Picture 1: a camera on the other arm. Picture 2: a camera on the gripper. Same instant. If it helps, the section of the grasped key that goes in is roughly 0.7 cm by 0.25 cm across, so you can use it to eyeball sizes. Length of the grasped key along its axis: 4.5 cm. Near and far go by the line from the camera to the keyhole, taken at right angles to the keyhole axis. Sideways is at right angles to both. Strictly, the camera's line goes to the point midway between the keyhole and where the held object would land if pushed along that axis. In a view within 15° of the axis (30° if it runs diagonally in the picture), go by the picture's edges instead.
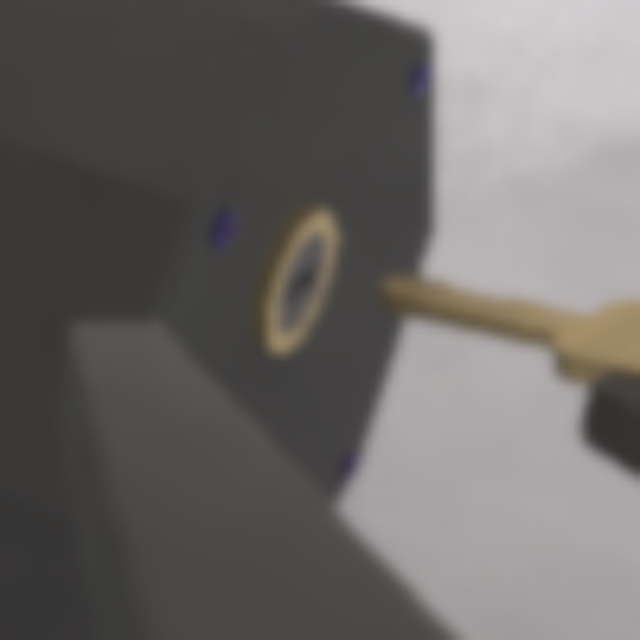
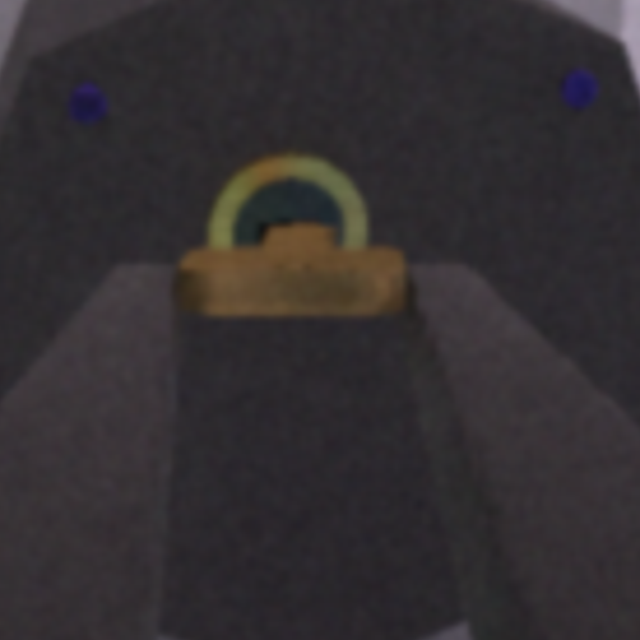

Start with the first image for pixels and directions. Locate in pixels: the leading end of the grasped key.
(386, 290)

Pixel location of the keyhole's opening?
(301, 283)

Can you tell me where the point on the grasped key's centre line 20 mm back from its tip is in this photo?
(532, 322)

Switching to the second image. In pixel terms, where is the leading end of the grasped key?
(305, 237)

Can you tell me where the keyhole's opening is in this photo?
(289, 232)

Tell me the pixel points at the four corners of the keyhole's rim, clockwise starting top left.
(256, 222), (321, 219), (321, 243), (256, 246)

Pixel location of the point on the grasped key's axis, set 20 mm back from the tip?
(299, 258)

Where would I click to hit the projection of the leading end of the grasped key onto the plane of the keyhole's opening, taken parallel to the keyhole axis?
(290, 208)

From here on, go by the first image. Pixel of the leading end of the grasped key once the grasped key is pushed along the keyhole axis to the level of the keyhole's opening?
(305, 261)

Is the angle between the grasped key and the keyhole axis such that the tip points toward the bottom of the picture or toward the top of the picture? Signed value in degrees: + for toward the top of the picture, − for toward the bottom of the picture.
-5

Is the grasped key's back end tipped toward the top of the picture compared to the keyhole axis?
yes

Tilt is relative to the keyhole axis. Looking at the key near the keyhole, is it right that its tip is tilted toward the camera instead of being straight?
No

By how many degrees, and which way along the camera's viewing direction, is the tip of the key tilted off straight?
15° away from the camera

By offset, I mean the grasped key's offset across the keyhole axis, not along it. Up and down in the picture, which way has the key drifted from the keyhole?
Up

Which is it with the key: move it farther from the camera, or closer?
Move it farther from the camera, 1.2 mm.

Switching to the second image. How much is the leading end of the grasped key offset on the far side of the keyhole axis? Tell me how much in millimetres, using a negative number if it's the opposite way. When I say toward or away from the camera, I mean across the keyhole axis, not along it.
-2.5
